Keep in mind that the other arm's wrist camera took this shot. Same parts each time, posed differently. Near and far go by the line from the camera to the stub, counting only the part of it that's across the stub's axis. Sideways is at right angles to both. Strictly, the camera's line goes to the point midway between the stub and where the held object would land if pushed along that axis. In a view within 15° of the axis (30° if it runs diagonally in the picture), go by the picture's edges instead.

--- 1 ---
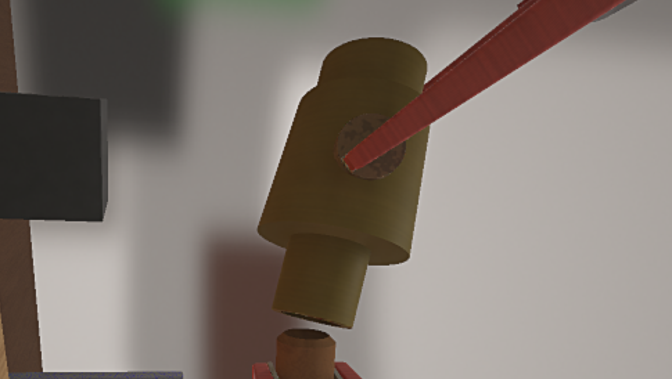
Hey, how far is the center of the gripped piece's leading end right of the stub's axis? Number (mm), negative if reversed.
1.1

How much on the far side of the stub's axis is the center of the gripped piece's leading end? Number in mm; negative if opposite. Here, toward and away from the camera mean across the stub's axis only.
1.3

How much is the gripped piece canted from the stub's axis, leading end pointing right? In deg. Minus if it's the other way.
-10.6
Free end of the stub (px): (306, 333)
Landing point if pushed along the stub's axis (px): (309, 332)

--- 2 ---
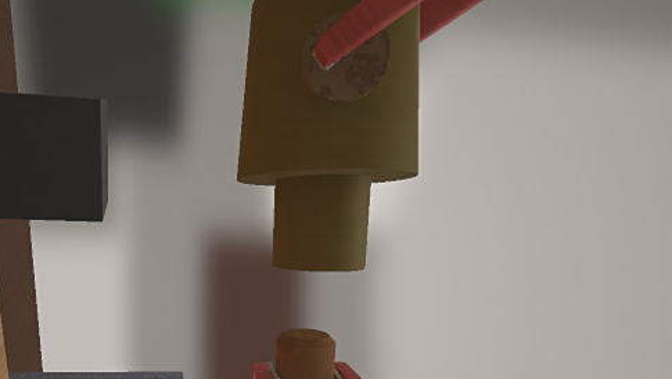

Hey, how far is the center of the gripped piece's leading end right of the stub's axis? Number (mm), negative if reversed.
2.1

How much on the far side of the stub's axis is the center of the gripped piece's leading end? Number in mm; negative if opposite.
-9.1

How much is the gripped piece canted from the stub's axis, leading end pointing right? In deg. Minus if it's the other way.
0.0
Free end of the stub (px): (306, 333)
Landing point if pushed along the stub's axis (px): (313, 342)

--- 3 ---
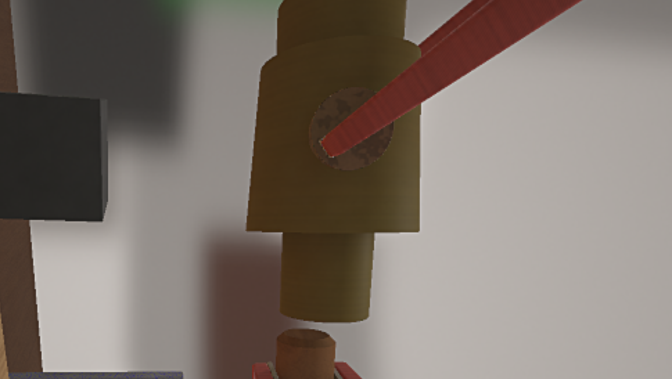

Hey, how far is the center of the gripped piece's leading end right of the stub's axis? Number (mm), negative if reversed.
4.4

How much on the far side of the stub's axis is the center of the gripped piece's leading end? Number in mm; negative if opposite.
-5.4

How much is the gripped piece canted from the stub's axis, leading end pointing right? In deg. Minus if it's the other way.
0.0
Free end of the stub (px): (306, 333)
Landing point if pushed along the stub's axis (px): (321, 339)

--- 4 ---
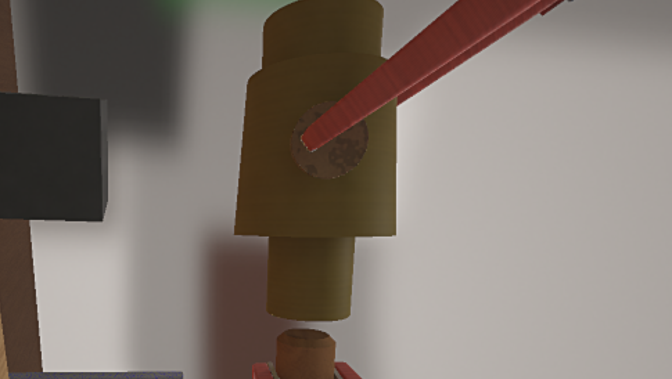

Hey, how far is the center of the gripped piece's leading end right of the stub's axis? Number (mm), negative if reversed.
0.0

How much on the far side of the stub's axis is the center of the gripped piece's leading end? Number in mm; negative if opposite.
0.0

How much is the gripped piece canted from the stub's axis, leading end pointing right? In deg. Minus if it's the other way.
0.0
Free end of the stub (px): (306, 333)
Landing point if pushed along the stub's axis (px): (306, 333)

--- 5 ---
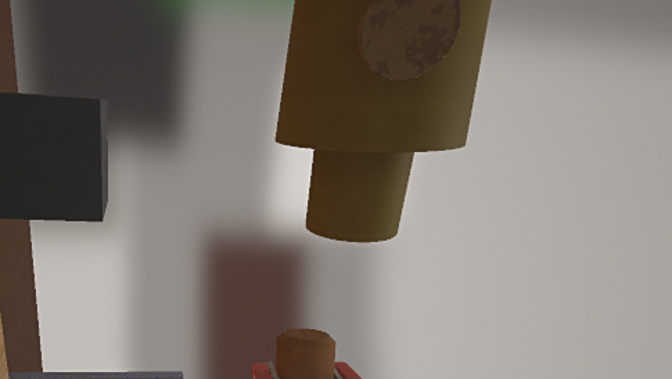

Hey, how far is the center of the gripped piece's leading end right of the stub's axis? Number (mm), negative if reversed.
10.4

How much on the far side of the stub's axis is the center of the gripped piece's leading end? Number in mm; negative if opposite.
-1.5

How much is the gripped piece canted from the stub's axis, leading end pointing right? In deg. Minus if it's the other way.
-4.4
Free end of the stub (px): (306, 333)
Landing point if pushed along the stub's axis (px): (342, 337)

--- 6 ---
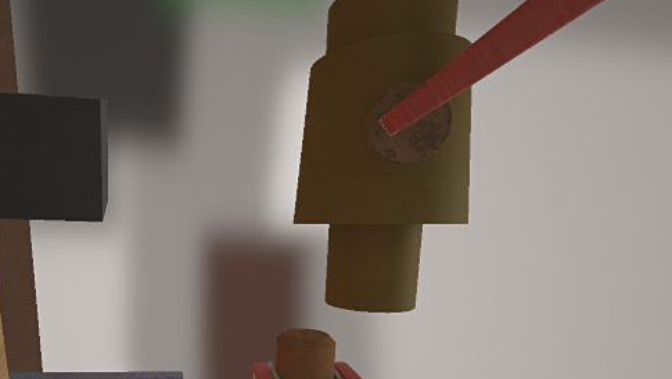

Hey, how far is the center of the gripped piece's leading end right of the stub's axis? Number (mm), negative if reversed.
16.8

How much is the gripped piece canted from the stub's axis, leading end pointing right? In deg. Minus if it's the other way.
0.0
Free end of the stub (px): (306, 333)
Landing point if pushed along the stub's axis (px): (365, 336)

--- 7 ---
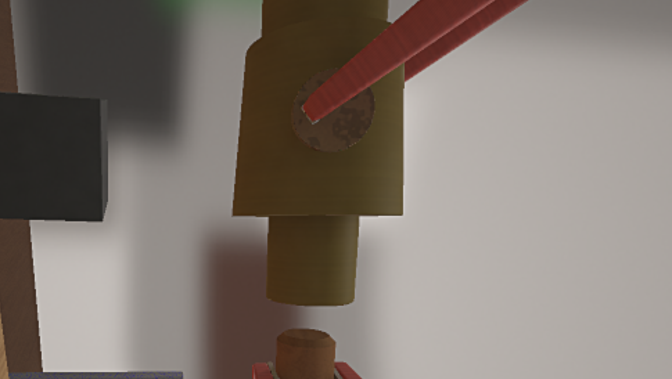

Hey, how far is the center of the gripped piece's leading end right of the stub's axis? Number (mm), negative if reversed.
0.3

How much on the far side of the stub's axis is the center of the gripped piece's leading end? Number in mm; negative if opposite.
-5.4

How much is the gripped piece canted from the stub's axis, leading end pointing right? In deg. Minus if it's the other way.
0.0
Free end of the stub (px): (306, 333)
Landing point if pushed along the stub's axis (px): (306, 338)

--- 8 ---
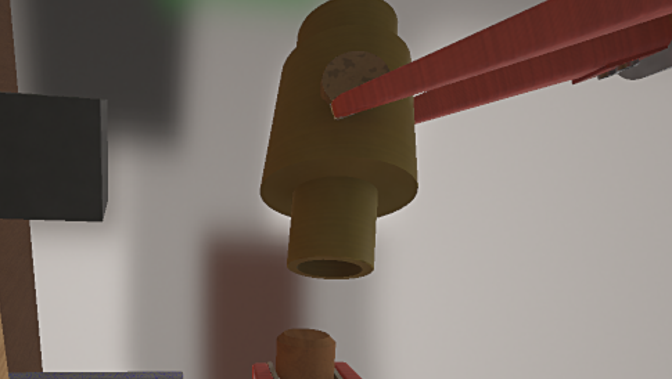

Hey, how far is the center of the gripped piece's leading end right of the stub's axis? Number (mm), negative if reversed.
5.5

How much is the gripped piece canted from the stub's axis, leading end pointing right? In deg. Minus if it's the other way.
-1.3
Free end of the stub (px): (306, 333)
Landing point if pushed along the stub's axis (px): (325, 334)
